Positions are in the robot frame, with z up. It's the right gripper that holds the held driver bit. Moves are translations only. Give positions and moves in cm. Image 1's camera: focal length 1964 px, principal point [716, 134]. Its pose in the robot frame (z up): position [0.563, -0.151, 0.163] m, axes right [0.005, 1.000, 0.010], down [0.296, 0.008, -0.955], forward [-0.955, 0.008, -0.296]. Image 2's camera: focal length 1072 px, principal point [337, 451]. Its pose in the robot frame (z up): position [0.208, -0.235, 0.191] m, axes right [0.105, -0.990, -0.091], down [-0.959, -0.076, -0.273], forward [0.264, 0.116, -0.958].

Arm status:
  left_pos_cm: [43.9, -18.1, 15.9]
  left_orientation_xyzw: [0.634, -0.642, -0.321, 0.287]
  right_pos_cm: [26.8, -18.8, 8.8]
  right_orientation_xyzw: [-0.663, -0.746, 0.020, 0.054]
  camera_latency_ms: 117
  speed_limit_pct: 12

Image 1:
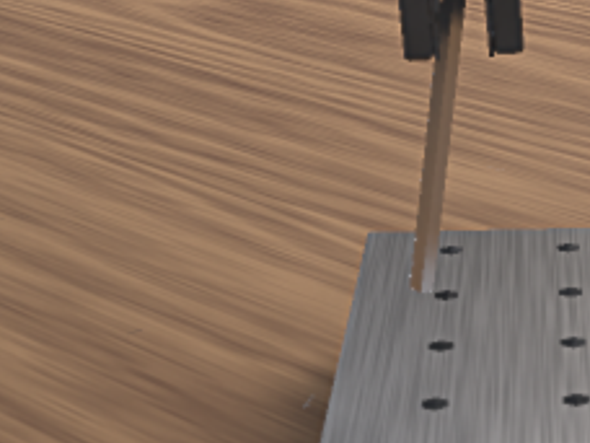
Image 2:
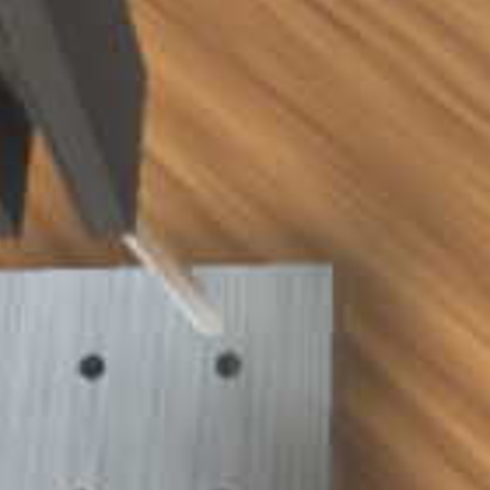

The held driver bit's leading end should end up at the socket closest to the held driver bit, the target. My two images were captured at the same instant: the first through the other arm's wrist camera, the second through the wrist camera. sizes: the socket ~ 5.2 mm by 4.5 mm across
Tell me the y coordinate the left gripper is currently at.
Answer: -18.1
